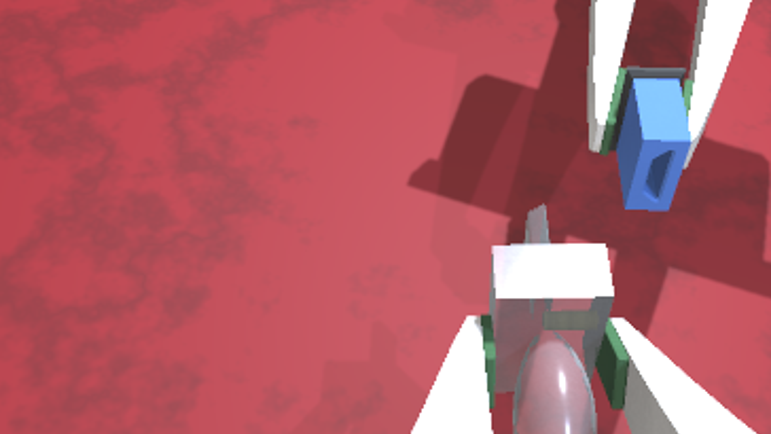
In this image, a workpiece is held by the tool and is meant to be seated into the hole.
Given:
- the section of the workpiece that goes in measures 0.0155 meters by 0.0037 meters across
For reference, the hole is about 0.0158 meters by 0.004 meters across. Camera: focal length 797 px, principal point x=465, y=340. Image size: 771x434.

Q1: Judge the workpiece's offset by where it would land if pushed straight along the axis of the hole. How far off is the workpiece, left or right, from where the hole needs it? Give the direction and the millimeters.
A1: 28.8 mm left
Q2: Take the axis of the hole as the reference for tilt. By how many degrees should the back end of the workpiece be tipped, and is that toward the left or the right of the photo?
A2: 2°, toward the left.
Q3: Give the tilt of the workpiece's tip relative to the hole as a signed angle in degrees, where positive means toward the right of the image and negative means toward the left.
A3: -2°
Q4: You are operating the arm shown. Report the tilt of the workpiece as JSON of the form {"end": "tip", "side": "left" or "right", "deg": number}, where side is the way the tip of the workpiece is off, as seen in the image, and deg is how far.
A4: {"end": "tip", "side": "left", "deg": 2}
